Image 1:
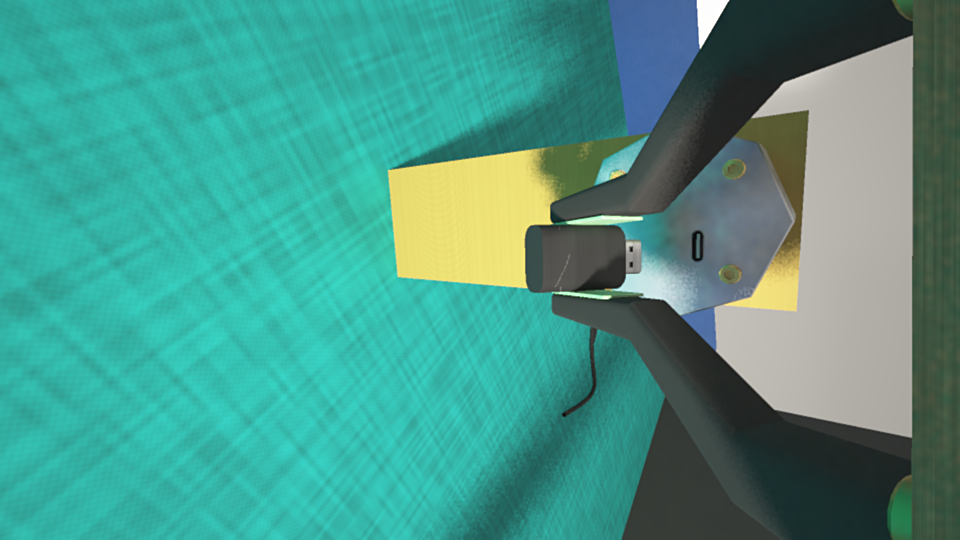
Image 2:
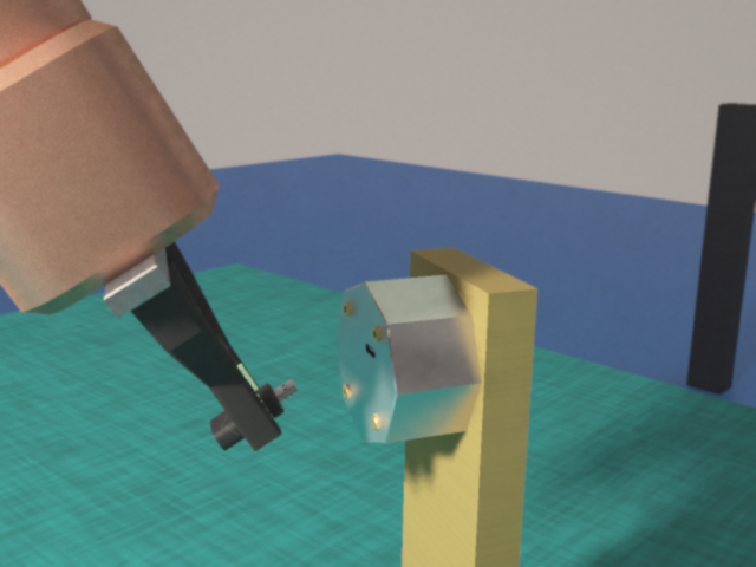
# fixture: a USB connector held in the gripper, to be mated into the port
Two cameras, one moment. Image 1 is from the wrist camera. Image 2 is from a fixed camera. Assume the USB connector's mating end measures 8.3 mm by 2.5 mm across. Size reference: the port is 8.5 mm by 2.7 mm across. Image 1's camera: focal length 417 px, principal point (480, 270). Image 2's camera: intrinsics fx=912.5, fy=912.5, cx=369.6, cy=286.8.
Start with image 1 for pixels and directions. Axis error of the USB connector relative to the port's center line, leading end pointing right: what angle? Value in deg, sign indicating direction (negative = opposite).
31
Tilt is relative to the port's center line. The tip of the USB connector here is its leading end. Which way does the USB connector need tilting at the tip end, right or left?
Left
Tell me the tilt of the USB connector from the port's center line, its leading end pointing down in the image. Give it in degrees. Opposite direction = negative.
3
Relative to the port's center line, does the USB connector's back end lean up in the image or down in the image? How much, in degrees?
up, 3°
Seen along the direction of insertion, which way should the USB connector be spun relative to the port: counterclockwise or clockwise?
It should be spun clockwise.
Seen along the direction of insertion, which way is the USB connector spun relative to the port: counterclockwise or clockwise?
It's spun counterclockwise.
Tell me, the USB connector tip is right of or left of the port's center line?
left
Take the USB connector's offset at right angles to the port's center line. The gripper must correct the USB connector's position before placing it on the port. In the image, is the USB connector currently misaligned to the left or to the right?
To the left
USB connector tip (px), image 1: (638, 256)
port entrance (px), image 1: (697, 246)
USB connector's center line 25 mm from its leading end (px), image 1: (548, 258)
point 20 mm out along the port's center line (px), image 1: (681, 256)
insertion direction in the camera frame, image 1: [0.60, -0.16, 0.78]
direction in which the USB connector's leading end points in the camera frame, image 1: [0.93, -0.03, 0.38]
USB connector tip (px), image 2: (295, 384)
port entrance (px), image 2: (370, 350)
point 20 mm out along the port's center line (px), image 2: (311, 357)
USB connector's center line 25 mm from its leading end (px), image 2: (227, 428)
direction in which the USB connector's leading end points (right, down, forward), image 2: [0.84, -0.54, 0.09]
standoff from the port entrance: 25 mm
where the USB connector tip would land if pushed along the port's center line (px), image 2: (369, 375)
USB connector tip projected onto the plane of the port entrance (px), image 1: (664, 244)
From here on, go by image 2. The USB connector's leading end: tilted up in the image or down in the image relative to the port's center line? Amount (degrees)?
up, 26°
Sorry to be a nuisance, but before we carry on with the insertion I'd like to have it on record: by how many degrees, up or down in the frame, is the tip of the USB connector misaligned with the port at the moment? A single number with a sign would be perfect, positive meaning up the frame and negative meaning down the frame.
+26°
